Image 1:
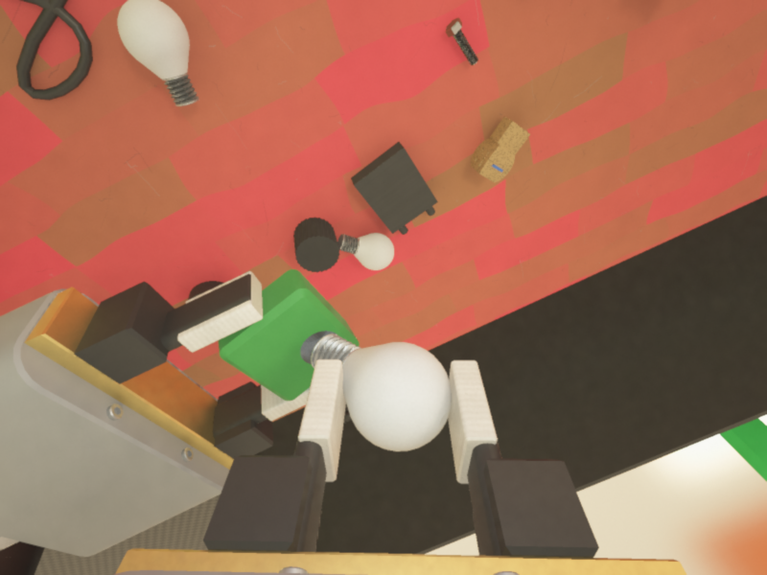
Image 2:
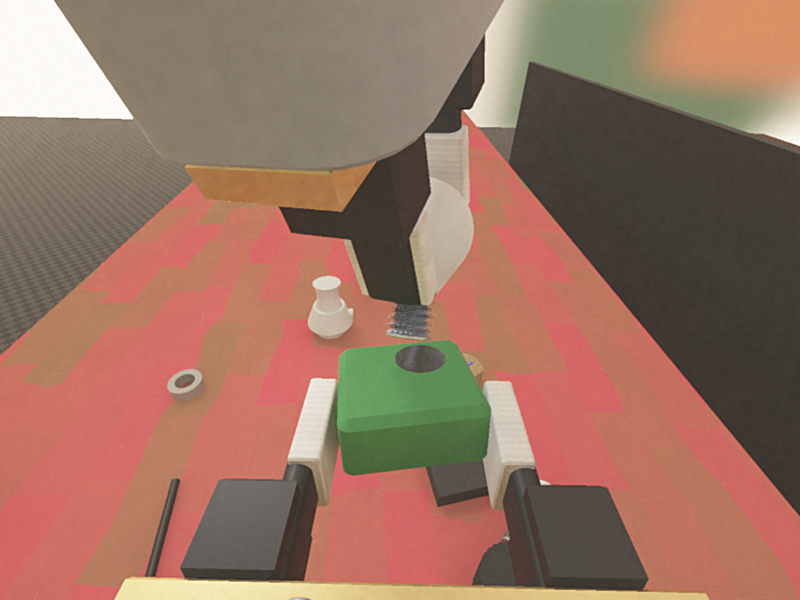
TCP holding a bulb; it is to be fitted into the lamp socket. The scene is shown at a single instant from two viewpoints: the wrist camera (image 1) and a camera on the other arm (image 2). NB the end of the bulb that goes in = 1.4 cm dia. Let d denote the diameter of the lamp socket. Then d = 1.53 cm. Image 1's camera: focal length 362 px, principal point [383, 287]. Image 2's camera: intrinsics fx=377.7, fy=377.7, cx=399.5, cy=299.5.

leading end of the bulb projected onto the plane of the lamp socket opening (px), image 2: [408, 355]
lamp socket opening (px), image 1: [321, 348]
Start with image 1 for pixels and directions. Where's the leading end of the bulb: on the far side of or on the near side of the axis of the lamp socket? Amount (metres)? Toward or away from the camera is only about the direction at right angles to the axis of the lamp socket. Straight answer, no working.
near side, 0.004 m
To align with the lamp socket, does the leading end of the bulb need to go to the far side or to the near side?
far side
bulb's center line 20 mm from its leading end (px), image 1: [368, 376]
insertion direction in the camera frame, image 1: [-0.42, -0.48, 0.77]
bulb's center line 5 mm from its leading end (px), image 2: [410, 320]
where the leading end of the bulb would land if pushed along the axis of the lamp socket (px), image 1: [319, 340]
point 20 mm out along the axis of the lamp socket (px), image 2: [419, 297]
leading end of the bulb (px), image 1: [325, 351]
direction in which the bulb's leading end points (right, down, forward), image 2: [-0.12, 0.99, -0.02]
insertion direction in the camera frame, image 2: [0.02, 0.91, 0.41]
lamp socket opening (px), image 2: [420, 358]
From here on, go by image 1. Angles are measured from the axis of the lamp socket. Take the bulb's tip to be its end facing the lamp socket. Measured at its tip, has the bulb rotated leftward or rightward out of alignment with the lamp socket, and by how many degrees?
Leftward, 26°
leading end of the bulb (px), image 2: [408, 337]
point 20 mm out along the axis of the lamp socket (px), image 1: [338, 385]
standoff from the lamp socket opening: 0.006 m
